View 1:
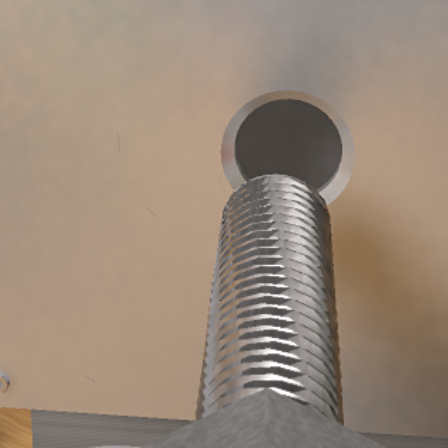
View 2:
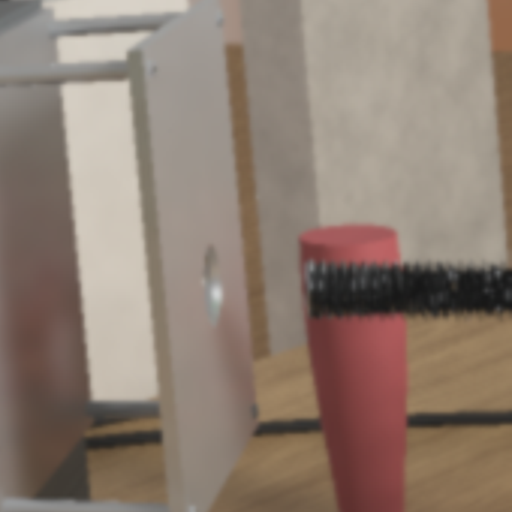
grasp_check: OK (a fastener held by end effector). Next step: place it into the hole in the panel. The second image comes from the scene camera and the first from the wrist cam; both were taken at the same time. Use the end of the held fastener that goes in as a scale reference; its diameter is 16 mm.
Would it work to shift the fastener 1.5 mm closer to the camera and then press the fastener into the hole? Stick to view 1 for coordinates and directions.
No. Tilt the fastener's tail end 3.0° left, pivoting on its tip. Then make that move, and slide it straight in.
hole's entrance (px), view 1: (287, 155)
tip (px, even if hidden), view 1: (275, 222)
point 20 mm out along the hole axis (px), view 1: (280, 202)
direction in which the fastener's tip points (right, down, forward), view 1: [0.04, -0.44, 0.90]
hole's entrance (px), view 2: (212, 285)
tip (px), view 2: (308, 290)
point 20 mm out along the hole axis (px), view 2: (291, 284)
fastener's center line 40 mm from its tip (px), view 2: (474, 290)
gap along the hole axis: 24.3 mm
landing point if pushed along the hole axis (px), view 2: (212, 290)
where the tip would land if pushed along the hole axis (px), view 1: (284, 163)
